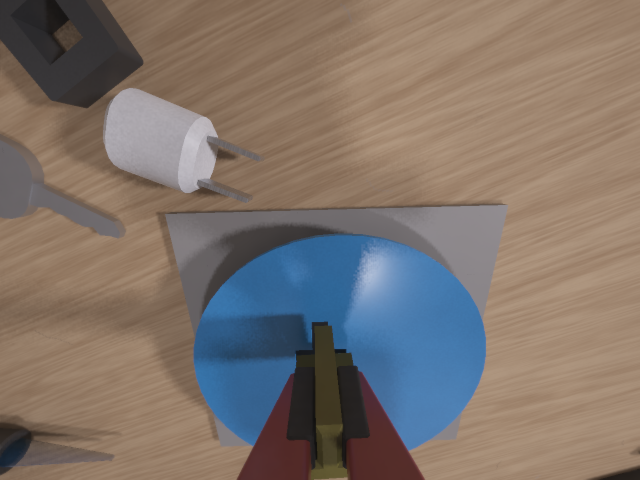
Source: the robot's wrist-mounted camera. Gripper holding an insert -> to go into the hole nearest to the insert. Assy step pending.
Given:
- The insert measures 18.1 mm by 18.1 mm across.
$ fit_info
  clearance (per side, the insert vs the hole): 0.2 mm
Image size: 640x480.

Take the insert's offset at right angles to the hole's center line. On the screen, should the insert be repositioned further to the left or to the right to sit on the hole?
It should be repositioned further to the left.
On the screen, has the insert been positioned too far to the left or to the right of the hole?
It has been positioned too far to the right.
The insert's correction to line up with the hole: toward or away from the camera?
Away
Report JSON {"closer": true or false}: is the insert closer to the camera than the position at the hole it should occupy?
{"closer": true}
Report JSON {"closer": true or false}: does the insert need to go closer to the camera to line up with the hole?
{"closer": false}
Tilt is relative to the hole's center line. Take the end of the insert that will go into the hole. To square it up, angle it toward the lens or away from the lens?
Away from the lens
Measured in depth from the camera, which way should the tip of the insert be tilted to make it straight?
Away from the camera
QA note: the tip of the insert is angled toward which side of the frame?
Left
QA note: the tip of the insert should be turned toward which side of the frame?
Right
